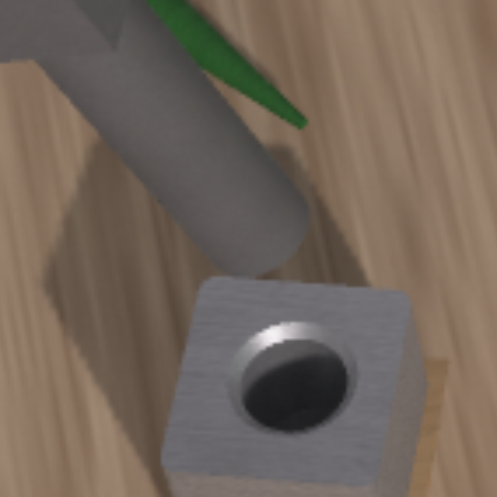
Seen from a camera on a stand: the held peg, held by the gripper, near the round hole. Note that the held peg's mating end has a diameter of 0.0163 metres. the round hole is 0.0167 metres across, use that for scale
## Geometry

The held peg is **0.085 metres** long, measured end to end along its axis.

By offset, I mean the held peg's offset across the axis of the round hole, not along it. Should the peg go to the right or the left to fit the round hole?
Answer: It should go to the left.
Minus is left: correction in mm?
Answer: -0.9 mm
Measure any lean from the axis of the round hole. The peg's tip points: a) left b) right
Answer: b
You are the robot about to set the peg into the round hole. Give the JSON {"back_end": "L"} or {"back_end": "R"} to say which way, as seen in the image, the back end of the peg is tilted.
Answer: {"back_end": "L"}
